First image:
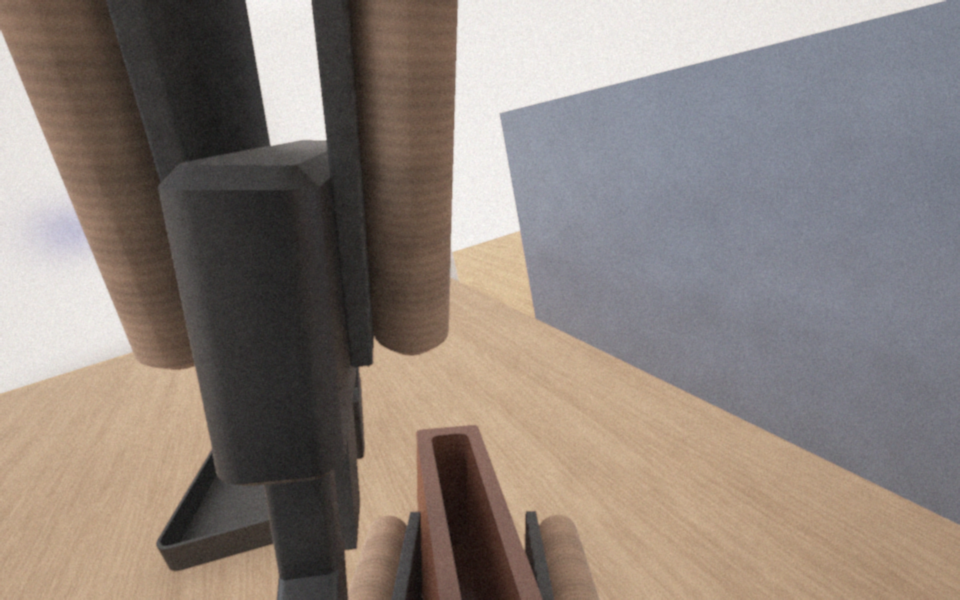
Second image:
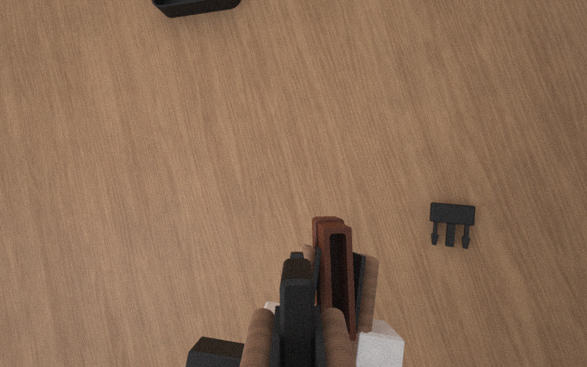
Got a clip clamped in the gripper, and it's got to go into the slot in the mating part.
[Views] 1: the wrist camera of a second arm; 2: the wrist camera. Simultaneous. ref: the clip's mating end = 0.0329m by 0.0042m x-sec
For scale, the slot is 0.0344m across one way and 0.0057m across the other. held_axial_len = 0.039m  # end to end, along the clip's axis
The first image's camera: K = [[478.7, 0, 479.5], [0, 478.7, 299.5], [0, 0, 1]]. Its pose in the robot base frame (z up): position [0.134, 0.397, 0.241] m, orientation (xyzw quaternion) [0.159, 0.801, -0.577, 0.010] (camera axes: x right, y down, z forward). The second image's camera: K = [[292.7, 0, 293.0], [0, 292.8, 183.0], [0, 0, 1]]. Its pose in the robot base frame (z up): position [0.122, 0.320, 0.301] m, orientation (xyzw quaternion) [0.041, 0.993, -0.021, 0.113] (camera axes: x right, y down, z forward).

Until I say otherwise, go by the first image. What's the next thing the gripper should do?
Swing the clip's back end 3° farther from the camera, pivoting on its leading end. Shift the clip 14.6 mm right and 3.5 mm farther from the camera. Then slide it straight in.
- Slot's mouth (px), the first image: [468, 512]
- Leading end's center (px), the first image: [339, 530]
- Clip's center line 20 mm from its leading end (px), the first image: [322, 364]
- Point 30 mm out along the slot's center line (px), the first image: [474, 270]
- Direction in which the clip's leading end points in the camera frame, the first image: [-0.02, 0.94, 0.34]
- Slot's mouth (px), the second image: [339, 283]
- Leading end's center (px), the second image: [297, 295]
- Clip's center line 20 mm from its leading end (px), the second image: [297, 324]
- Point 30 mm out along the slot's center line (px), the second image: [359, 319]
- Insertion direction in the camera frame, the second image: [0.00, 0.05, 1.00]
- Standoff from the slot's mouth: 2.3 mm
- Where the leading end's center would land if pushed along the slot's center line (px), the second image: [297, 293]
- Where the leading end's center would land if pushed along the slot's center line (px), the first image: [340, 547]
